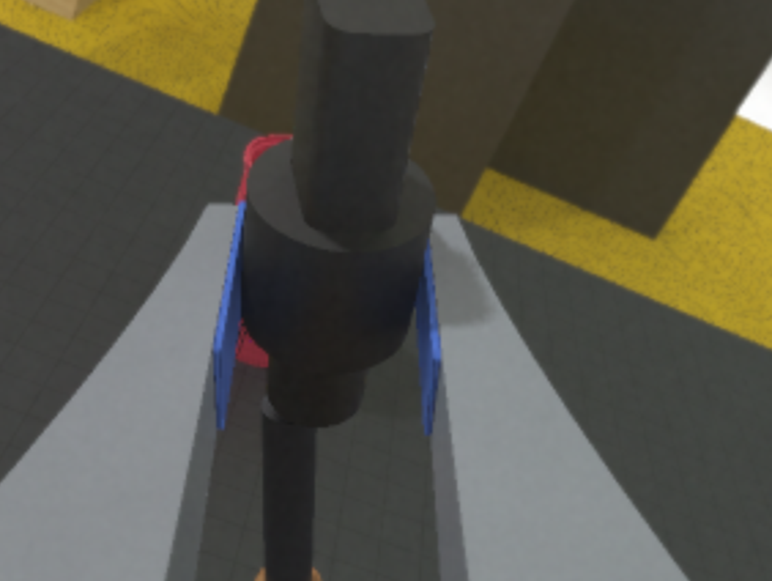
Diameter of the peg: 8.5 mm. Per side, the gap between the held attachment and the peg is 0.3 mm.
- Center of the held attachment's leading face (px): (314, 391)
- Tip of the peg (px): (289, 404)
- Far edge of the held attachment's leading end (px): (315, 355)
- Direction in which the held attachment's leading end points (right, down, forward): [-0.15, 0.69, 0.70]
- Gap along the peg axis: 3.0 mm
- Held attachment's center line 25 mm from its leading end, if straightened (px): (318, 253)
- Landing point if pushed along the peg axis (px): (314, 405)

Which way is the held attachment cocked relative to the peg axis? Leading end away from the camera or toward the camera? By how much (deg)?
Away, 6°

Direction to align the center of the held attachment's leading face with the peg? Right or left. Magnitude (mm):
Left, 3.7 mm

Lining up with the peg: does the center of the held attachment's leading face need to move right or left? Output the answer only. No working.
Left

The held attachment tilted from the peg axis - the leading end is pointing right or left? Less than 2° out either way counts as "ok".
Left

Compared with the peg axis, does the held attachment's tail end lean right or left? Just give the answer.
Right

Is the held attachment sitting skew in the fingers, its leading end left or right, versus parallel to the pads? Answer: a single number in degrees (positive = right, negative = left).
-4
